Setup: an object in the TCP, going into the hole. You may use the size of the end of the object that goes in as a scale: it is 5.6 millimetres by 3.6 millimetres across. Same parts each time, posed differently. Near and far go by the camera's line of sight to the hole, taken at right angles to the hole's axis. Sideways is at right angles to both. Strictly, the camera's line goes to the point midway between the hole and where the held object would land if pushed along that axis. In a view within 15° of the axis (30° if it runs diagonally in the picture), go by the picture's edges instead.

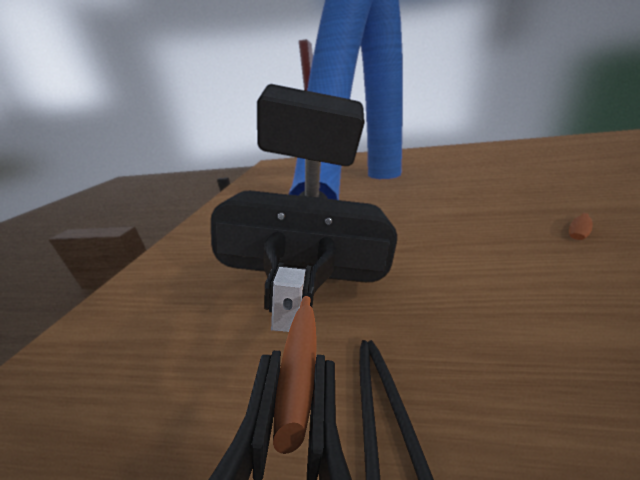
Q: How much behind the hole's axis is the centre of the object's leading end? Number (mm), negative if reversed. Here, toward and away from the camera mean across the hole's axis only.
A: -5
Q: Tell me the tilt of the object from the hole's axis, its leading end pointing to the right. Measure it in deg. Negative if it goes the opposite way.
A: -1
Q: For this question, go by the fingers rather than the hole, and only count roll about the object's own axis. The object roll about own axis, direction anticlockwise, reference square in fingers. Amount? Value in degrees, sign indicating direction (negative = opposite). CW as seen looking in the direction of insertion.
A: -17

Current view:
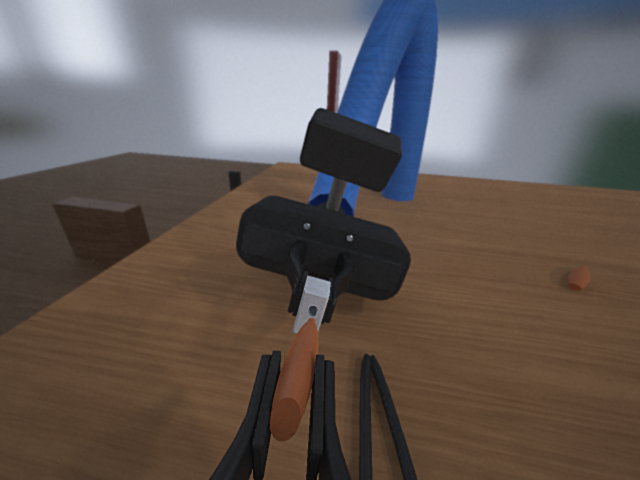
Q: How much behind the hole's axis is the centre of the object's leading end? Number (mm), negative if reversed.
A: -3
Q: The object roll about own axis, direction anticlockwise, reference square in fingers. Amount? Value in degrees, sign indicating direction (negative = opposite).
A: -10

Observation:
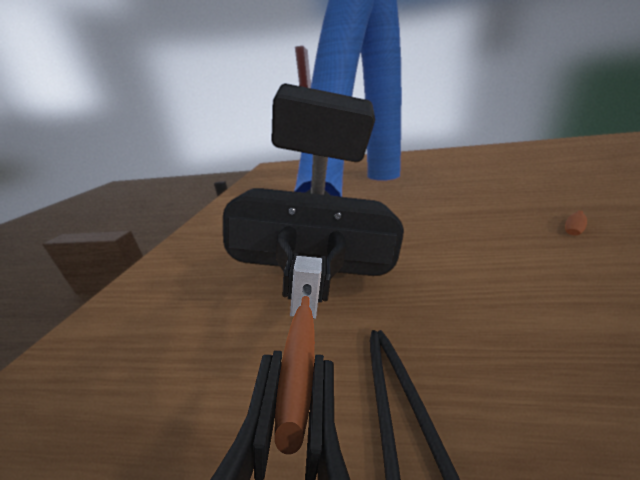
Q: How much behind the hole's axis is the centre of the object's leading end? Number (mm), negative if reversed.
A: 0
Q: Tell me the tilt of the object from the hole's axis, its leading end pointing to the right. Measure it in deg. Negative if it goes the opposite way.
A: 0
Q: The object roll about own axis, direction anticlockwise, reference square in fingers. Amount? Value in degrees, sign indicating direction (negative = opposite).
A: 0

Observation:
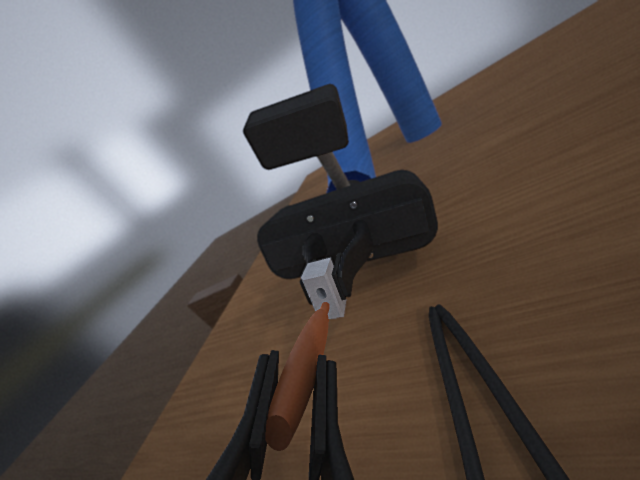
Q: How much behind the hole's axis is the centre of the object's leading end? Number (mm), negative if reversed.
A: -2
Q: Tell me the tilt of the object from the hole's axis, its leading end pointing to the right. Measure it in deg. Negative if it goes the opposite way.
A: 3
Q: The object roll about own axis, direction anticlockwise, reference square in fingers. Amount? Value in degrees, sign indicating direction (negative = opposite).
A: -1

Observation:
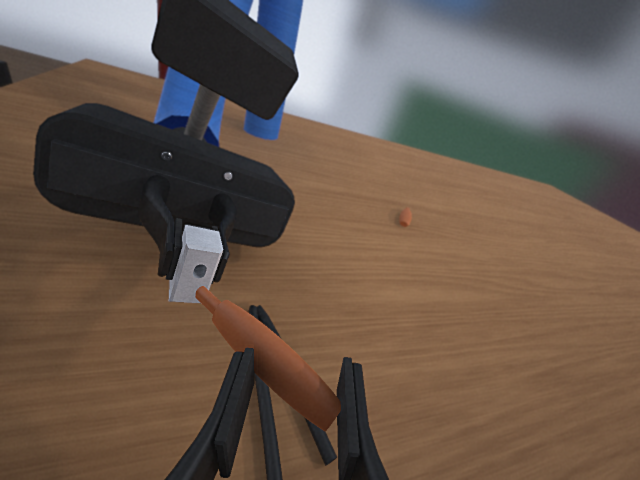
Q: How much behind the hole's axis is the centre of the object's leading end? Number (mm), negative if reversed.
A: 2
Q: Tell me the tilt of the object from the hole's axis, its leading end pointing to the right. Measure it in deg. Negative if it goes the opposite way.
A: -32
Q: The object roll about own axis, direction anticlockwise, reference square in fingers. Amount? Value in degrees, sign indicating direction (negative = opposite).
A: -25

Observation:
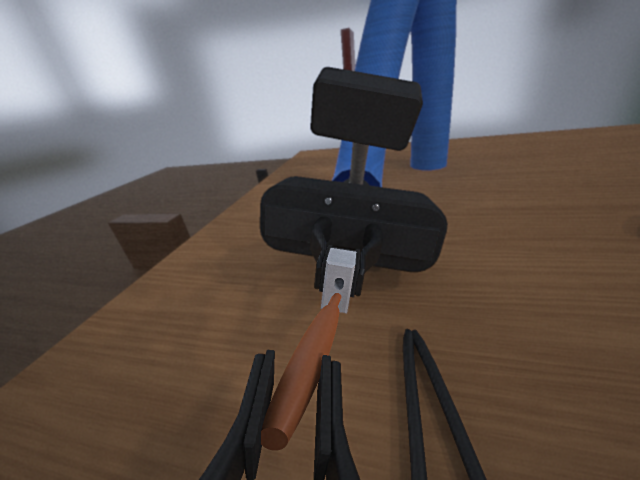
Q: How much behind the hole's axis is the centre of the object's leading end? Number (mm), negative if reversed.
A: 1
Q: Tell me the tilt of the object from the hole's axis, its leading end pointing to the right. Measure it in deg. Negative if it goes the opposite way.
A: 9
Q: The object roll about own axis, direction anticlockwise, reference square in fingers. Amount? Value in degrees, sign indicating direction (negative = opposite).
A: -26

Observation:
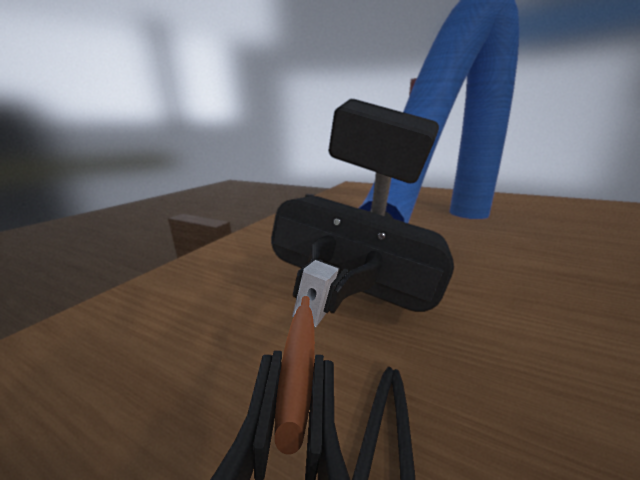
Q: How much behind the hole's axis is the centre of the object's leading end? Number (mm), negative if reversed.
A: 0
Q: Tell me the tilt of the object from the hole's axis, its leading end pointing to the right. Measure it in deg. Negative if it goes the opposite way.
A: -19
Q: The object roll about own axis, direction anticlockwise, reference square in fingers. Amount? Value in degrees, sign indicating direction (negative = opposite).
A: 0
